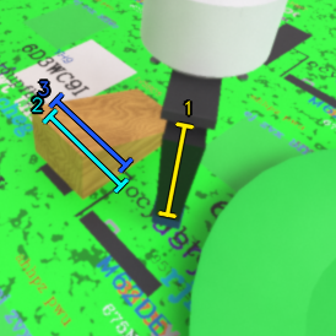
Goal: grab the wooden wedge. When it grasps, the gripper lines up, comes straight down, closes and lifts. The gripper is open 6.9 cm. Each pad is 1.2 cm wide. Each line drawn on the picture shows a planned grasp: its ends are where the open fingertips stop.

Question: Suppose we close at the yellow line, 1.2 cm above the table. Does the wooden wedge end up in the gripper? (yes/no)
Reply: no
